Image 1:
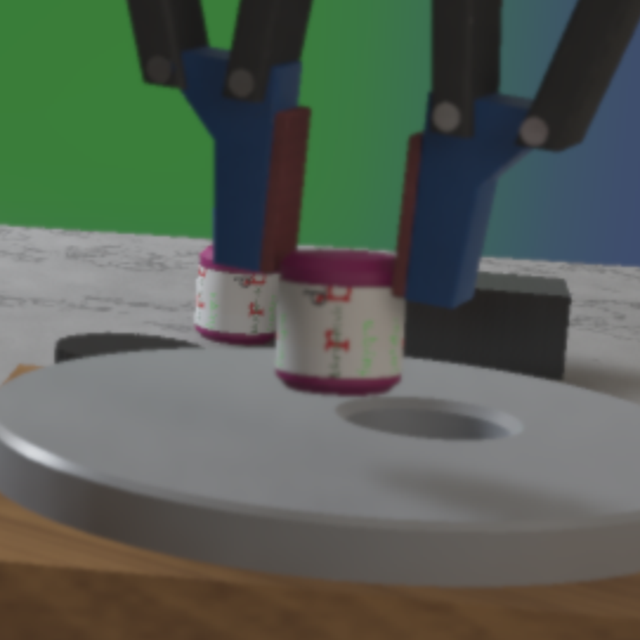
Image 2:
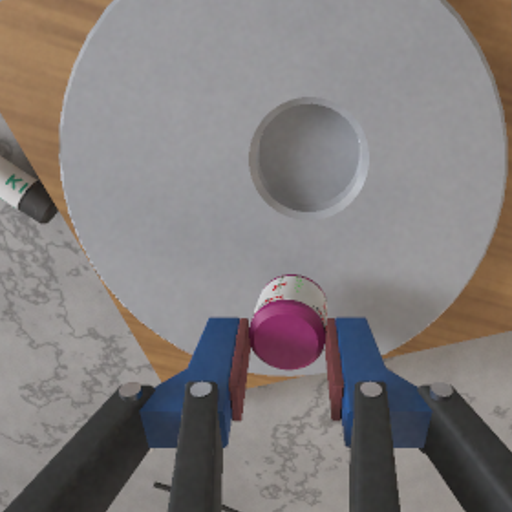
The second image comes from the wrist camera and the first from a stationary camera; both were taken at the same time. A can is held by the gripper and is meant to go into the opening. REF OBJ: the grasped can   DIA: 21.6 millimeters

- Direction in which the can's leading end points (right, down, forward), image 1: [-0.05, 0.98, 0.17]
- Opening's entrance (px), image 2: [308, 162]
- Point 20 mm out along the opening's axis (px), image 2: [308, 182]
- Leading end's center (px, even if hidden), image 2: [293, 302]

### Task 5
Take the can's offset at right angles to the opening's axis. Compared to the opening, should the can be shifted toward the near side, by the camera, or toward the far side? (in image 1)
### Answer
Toward the far side, 37.3 mm.
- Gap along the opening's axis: 11.9 mm

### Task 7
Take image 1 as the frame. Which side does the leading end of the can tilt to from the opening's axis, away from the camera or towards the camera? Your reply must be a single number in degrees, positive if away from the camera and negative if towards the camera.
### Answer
-4

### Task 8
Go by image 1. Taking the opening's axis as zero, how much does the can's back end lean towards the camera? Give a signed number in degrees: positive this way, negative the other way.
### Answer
-4
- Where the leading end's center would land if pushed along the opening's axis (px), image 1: [332, 455]
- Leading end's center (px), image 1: [337, 388]
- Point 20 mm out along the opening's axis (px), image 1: [438, 312]
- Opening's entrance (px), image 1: [429, 417]
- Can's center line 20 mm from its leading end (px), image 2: [287, 336]
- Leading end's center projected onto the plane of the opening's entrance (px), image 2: [294, 284]

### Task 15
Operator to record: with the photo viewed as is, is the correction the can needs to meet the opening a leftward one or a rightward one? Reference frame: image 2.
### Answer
Rightward

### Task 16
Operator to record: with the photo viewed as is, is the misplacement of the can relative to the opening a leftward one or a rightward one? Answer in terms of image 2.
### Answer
Leftward
